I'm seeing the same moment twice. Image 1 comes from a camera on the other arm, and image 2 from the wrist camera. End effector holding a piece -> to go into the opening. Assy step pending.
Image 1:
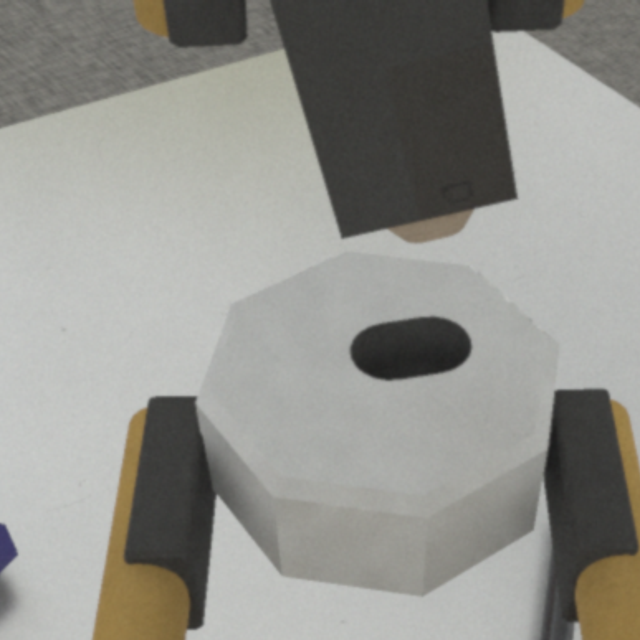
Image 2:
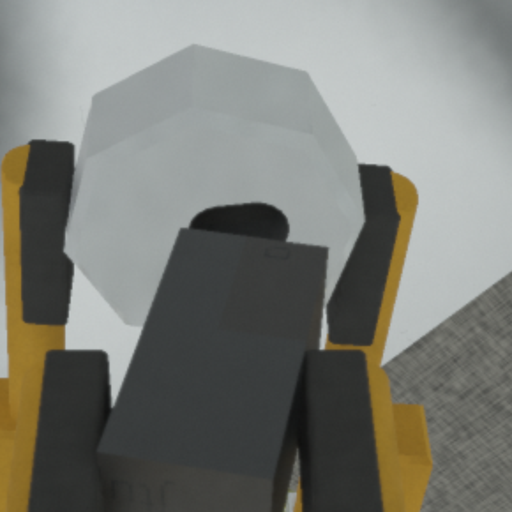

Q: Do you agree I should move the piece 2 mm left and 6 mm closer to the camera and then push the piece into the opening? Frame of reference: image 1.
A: No. Tilt the piece's tail end 12° right, pivoting on its tip. Twist it 7° counterclockwise, as seen from its tail end. Then make that move, and slide it straight in.
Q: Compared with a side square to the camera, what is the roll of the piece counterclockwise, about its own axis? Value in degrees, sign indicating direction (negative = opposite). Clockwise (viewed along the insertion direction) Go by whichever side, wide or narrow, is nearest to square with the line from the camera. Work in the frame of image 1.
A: -1
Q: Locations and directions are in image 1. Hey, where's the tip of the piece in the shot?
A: (432, 226)
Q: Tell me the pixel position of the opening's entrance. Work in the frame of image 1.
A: (411, 347)
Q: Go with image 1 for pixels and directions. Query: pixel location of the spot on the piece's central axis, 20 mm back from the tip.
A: (395, 59)
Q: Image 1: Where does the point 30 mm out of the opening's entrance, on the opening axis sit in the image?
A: (417, 116)
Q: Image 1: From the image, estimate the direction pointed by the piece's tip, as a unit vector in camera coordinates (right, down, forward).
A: [0.20, 0.62, 0.76]
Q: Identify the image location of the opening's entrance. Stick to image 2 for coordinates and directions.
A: (238, 231)
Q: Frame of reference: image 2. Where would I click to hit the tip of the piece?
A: (262, 256)
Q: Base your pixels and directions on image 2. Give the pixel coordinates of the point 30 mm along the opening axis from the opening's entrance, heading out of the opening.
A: (242, 391)
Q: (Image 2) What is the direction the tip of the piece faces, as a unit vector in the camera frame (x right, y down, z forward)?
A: [0.20, -0.71, 0.68]
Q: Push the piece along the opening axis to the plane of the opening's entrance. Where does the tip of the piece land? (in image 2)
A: (260, 195)
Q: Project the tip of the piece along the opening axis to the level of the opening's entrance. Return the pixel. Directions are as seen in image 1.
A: (429, 309)
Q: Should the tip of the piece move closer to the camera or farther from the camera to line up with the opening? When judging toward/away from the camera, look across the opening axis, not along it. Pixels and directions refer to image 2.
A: farther
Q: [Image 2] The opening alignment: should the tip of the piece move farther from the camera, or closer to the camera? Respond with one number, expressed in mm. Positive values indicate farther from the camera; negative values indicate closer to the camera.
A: 6
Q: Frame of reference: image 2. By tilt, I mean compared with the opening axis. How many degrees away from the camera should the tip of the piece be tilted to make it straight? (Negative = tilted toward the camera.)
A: -3°
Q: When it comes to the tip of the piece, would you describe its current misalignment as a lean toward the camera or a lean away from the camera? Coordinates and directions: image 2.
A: Away
